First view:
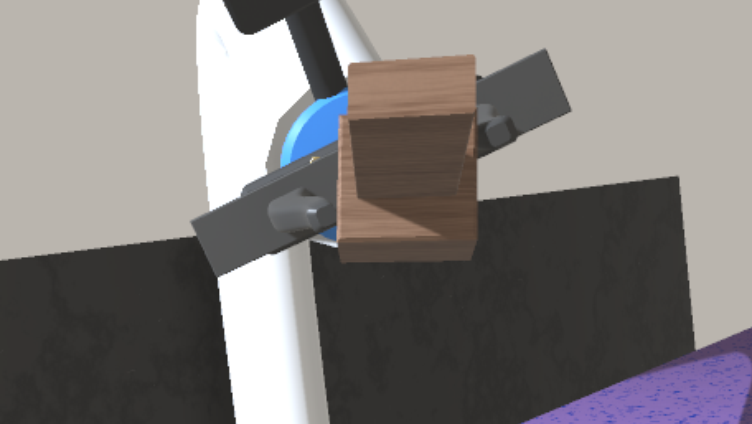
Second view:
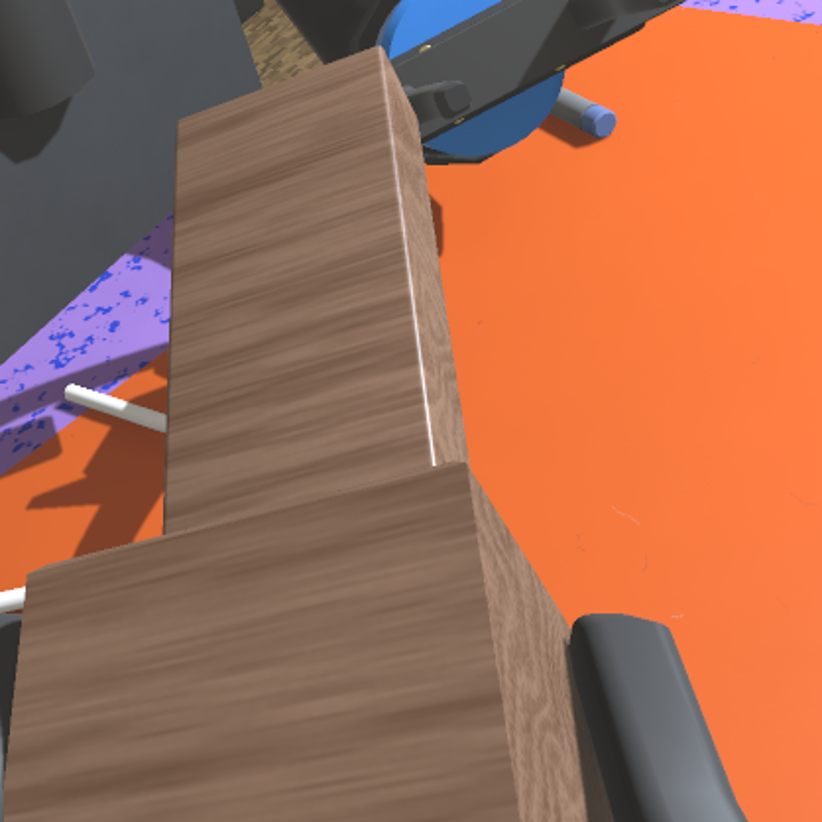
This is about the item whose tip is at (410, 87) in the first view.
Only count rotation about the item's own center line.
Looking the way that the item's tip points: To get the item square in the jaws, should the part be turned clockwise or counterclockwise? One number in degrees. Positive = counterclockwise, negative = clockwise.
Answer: -25
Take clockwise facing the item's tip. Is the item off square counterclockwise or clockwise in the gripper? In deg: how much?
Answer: clockwise, 25°
